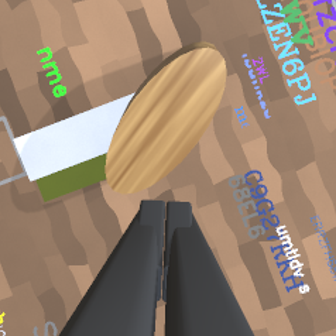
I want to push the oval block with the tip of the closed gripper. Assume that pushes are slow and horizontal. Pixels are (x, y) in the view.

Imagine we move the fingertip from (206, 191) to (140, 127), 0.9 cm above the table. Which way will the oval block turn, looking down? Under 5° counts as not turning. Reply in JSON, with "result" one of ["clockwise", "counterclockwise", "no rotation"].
{"result": "clockwise"}
